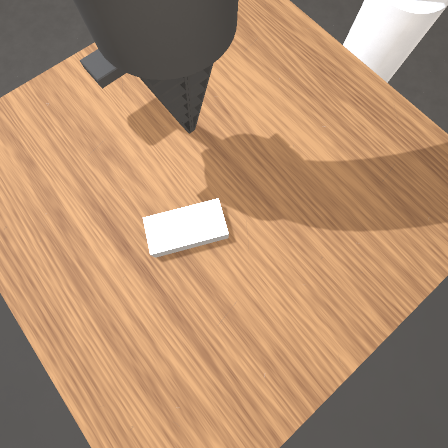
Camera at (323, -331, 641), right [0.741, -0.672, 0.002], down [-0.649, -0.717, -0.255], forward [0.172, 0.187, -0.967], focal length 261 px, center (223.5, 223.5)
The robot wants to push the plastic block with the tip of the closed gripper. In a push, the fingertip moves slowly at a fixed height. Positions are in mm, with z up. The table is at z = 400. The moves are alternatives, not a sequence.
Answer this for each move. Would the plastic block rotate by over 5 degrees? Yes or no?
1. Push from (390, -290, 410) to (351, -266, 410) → Yes
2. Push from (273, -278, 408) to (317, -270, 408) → Yes
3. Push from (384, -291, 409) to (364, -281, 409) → No
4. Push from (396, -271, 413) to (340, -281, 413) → Yes
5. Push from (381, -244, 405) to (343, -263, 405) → Yes
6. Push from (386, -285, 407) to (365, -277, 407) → No
